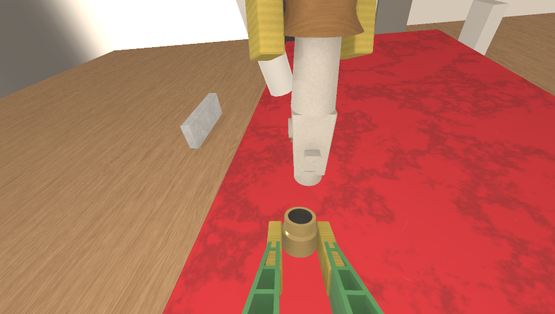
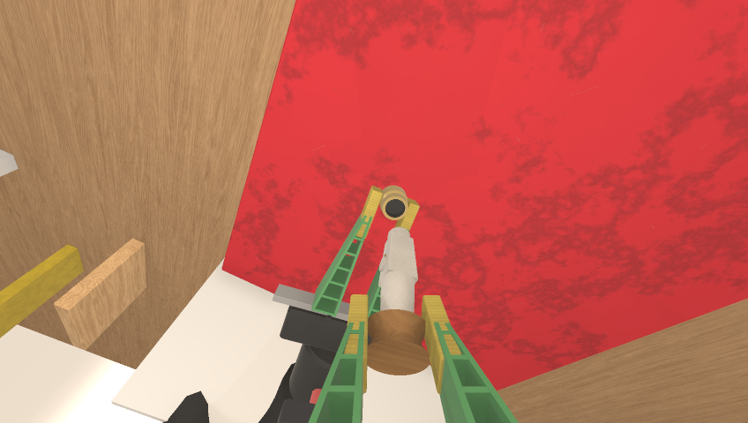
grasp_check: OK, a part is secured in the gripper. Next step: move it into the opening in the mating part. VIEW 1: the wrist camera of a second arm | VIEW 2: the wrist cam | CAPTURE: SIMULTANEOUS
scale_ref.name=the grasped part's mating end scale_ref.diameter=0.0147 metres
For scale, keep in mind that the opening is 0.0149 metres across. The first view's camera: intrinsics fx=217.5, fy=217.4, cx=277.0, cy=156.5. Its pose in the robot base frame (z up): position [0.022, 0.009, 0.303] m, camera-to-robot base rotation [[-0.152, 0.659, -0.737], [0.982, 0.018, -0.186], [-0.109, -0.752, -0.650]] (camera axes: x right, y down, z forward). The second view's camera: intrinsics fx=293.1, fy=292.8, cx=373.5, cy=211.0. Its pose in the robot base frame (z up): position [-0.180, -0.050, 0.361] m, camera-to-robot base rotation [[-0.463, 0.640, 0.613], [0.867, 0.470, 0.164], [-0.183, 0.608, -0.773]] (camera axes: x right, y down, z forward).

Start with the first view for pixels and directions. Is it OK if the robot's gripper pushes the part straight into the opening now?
No. Swing the part's back end 15 deg further from the camera, pivoting on its leading end. Shift the part 3.2 mm to the left and 6.0 mm further from the camera. Then guide it straight in.
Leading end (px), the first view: (307, 176)
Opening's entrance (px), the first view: (300, 215)
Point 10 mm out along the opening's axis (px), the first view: (300, 202)
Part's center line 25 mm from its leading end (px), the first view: (310, 136)
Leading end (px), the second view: (399, 235)
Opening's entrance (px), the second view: (395, 208)
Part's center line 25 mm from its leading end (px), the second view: (398, 262)
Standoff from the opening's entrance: 30.4 mm
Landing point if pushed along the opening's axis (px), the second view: (395, 216)
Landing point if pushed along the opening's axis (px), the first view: (305, 222)
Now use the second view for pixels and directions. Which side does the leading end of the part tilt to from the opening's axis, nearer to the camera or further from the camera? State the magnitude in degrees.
12 deg nearer
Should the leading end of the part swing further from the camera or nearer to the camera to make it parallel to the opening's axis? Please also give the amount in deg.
12 deg further
